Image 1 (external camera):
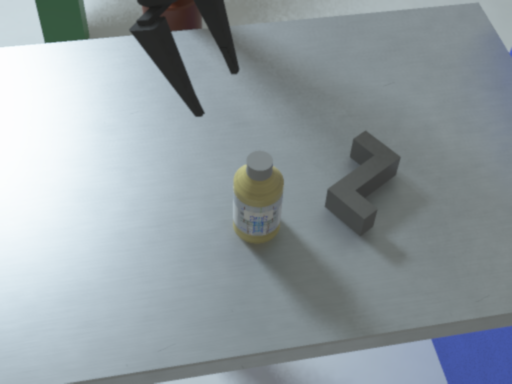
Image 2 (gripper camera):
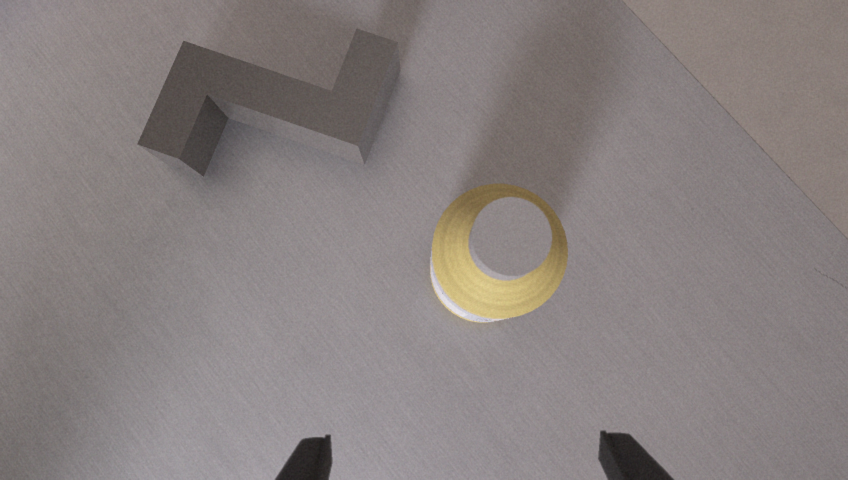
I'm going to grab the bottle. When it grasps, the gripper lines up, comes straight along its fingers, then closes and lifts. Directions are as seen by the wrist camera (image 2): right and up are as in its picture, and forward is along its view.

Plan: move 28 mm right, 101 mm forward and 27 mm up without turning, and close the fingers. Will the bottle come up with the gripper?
No

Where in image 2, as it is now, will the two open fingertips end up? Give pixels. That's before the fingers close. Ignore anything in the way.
[435, 299] and [595, 297]

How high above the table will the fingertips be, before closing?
65 mm

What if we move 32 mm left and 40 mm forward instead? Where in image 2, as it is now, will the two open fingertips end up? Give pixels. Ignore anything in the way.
[249, 404] and [461, 401]

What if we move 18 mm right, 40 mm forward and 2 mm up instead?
[407, 398] and [618, 395]
